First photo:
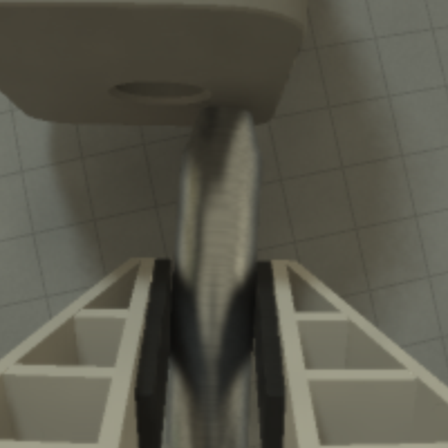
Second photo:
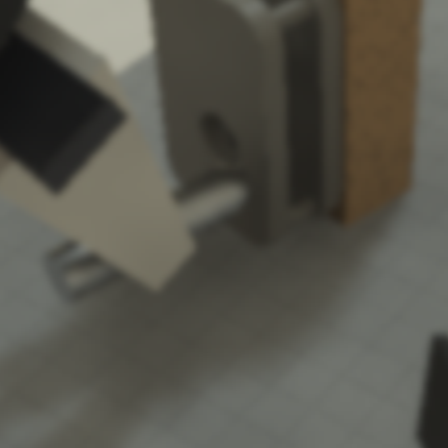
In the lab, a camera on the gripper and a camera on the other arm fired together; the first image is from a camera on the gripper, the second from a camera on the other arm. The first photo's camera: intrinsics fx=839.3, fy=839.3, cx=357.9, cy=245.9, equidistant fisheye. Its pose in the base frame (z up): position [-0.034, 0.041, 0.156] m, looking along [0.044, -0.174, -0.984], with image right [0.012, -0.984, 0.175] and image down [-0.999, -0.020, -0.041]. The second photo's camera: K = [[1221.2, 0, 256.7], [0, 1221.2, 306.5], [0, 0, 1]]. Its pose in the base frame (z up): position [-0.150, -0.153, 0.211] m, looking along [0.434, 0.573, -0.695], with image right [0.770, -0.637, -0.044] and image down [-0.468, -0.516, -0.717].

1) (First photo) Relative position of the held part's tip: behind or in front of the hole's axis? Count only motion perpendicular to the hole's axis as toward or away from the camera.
Behind

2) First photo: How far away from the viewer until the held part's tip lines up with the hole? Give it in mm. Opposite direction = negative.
-6.0

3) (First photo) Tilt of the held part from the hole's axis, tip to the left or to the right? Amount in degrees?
2° right

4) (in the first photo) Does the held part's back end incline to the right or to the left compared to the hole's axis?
Left
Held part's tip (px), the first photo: x=225, y=111
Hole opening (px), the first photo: x=159, y=93
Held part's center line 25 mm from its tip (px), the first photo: x=215, y=267
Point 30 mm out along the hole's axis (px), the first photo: x=153, y=289
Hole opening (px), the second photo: x=219, y=141
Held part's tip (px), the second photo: x=243, y=182
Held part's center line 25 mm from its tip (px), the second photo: x=159, y=225
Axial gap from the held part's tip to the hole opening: 1.3 mm
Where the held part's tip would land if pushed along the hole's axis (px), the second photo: x=247, y=180
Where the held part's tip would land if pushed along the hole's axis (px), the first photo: x=226, y=103
